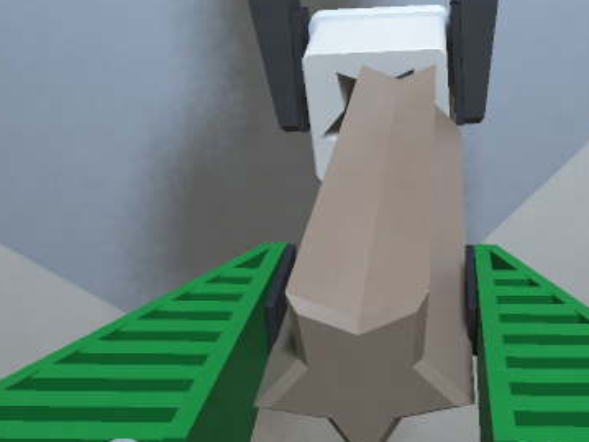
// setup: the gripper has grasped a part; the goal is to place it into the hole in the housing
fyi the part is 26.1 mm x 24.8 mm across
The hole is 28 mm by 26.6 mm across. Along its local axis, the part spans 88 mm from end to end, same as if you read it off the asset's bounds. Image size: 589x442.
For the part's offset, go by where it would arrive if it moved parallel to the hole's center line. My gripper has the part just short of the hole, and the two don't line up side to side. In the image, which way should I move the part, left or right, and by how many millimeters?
Left, 4.7 mm
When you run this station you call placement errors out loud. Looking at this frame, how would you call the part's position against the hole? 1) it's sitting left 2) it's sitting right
2
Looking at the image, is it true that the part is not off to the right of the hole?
No
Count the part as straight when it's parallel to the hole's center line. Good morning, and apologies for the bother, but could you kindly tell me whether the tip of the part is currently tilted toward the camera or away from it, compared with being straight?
Away
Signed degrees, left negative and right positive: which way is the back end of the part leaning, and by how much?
-2°
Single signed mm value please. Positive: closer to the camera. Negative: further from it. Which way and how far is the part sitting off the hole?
4.6
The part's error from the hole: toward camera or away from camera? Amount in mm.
Toward camera, 4.6 mm.
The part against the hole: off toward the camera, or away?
toward the camera
